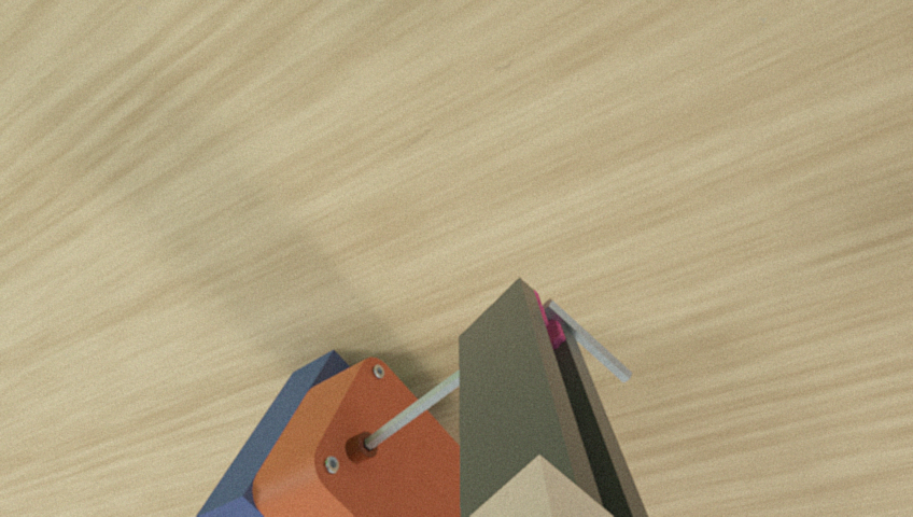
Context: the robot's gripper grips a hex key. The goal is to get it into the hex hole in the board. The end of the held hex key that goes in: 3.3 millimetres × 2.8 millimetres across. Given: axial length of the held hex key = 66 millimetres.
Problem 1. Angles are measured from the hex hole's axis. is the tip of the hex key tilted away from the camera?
yes
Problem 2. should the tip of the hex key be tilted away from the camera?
no
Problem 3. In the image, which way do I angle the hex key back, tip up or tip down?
Tip up
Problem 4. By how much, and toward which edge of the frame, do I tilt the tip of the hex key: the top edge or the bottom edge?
9° toward the top edge
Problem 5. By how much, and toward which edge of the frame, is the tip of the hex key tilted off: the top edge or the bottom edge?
9° toward the bottom edge
